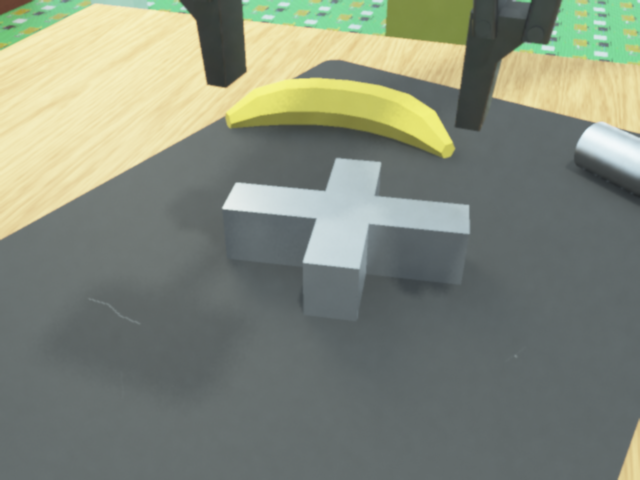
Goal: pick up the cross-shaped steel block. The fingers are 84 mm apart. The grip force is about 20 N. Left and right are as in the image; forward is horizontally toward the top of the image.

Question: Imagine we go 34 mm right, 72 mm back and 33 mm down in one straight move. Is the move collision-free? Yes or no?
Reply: Yes
